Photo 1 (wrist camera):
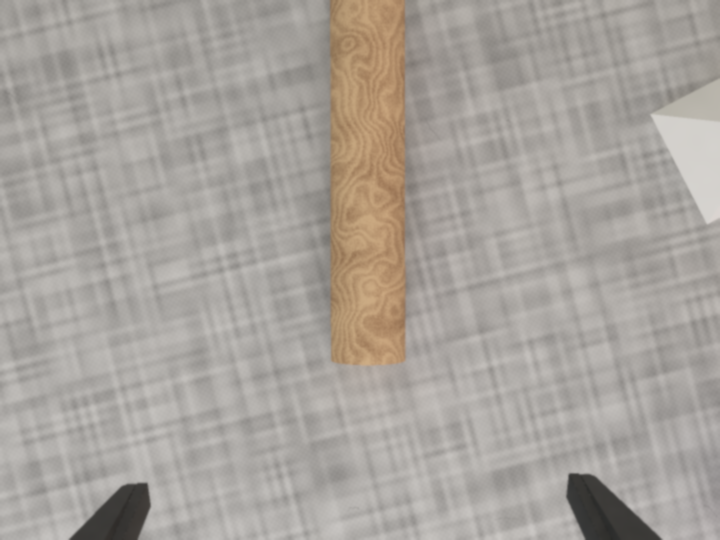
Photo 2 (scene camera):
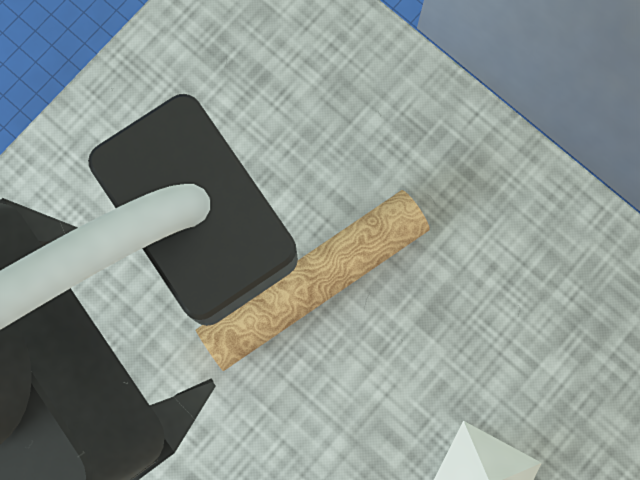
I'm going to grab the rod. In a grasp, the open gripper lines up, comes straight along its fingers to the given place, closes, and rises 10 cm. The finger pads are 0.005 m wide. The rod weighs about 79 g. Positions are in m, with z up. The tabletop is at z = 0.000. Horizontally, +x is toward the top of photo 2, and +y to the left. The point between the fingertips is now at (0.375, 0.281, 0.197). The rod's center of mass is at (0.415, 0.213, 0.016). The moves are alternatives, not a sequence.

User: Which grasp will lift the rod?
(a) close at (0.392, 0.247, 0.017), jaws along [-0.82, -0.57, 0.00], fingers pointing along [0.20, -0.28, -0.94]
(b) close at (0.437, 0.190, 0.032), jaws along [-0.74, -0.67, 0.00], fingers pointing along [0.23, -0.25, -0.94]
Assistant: (a)

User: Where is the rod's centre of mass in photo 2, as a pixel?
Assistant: (313, 279)
